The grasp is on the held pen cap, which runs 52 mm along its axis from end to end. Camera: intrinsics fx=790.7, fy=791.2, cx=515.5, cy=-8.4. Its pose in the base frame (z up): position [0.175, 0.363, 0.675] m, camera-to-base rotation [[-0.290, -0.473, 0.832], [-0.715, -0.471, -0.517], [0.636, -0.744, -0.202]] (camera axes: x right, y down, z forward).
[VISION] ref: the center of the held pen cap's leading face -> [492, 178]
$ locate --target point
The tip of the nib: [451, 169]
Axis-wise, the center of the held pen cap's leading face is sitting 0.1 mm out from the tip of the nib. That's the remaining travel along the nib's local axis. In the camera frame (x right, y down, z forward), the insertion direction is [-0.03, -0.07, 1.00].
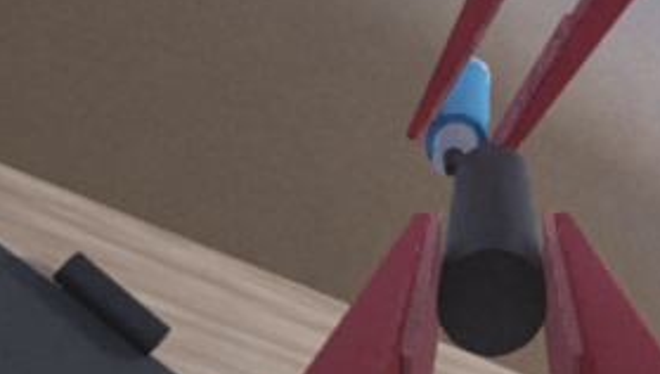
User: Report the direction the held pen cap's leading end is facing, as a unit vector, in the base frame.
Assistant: [0.87, -0.46, -0.17]
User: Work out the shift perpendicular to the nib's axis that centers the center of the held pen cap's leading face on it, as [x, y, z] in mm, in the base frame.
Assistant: [2.8, 6.5, -3.5]
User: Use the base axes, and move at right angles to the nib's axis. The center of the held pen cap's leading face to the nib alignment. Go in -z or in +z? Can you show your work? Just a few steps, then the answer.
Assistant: Move right ≈ -7.8 mm, along [-0.30, -0.77, 0.56]
Move away from the camera ≈ -1.1 mm, along [-0.39, -0.44, -0.81]
z: -7.8 × 0.56 + -1.1 × -0.81 = -3.5 mm
So: -z
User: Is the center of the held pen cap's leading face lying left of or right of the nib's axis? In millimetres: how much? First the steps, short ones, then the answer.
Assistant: Leading end at [492, 178], nib at [451, 169]
Gap along the axis ≈ 0.1 mm
Pushed straight on, it lands at [492, 178]
Its miss has a component of 41.1 px right
Scale that way ≈ 5.24 px/mm
Offset = 41.1 / 5.24 = 7.8 mm
So: 7.8 mm right
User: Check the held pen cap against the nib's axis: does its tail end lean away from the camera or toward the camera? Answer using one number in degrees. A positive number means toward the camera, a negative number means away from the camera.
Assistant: 0
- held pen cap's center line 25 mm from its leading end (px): [492, 226]
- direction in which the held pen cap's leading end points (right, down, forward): [-0.03, -0.07, 1.00]
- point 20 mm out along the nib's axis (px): [445, 204]
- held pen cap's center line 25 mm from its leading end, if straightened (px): [492, 226]
